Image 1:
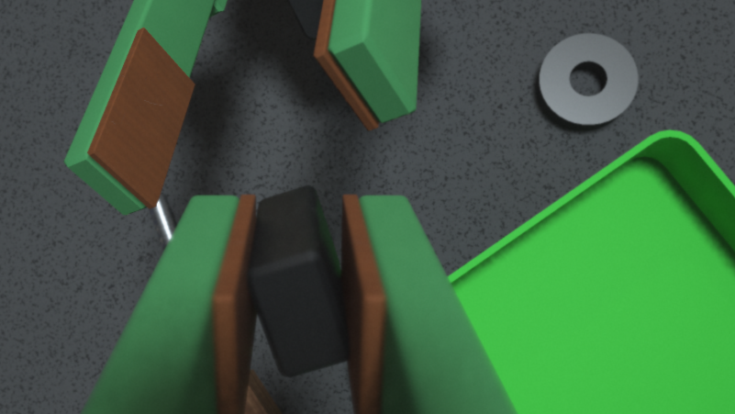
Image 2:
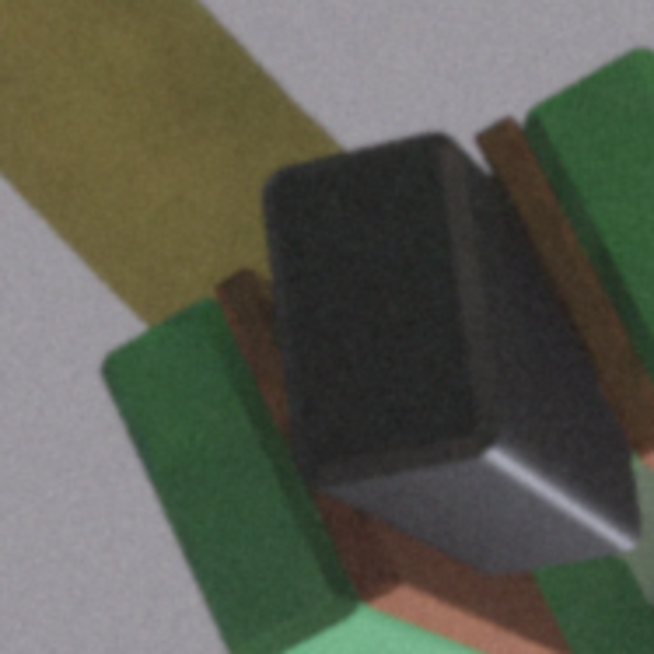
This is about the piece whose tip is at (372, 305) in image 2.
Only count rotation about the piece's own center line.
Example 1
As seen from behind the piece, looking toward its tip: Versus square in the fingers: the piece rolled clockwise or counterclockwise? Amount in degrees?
counterclockwise, 18 deg

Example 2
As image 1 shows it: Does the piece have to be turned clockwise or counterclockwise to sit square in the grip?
clockwise

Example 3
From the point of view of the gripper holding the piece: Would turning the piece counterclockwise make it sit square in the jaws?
no
